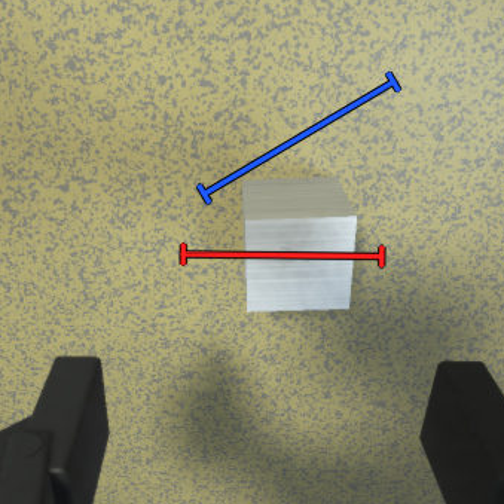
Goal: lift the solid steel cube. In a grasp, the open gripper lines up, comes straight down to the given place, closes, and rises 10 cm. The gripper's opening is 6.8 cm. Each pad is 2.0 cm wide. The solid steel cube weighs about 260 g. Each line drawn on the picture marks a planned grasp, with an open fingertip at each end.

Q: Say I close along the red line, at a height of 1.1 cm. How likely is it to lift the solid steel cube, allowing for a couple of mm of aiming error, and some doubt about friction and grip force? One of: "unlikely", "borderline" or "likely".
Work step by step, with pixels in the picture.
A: Open fingertips: [183, 254] and [381, 256]
Way in: clear.
The fingers overlap it by 2.1 cm from their tips.
Width at the pads: 3.2 cm
Once gripped, the pads press on it head-on.
Weight: about 260 g
Center of mass: [293, 241], 1.0 cm horizontally from the middle of where it's gripped
The pads can hold that.
Answer: likely
